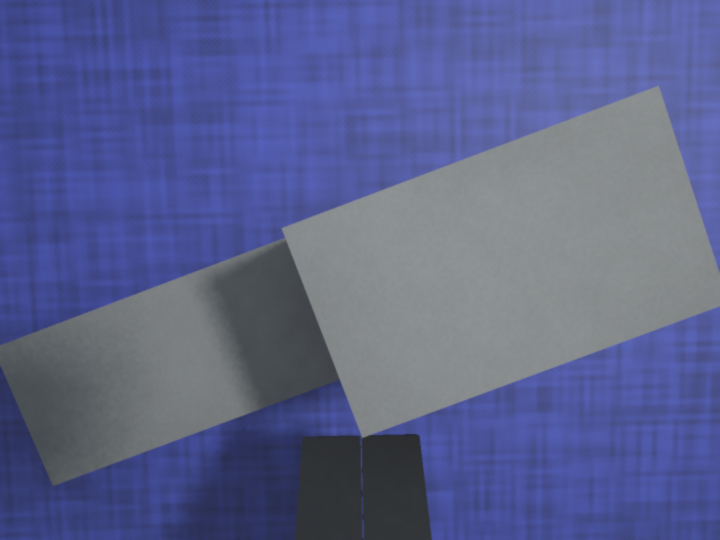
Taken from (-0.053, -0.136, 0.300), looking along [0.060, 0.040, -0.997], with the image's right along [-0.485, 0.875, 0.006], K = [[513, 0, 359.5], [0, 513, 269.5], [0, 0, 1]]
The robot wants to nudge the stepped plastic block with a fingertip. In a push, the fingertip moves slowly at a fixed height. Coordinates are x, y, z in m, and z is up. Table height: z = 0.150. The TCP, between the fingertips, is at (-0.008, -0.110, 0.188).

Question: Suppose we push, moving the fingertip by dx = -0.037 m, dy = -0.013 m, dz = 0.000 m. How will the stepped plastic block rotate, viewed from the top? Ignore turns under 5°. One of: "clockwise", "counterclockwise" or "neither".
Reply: neither

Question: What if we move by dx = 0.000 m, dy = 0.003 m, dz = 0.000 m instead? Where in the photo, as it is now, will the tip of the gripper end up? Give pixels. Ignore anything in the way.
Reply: (371, 467)

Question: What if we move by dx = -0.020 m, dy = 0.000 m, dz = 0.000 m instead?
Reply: (405, 384)

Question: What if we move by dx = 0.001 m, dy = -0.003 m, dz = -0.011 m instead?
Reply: (348, 442)

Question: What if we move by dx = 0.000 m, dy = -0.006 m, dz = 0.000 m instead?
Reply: (339, 450)

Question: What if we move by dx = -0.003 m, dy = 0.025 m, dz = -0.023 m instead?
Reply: (445, 457)

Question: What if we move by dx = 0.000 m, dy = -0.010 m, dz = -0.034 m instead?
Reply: (331, 394)

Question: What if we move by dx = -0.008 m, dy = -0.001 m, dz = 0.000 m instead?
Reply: (375, 428)
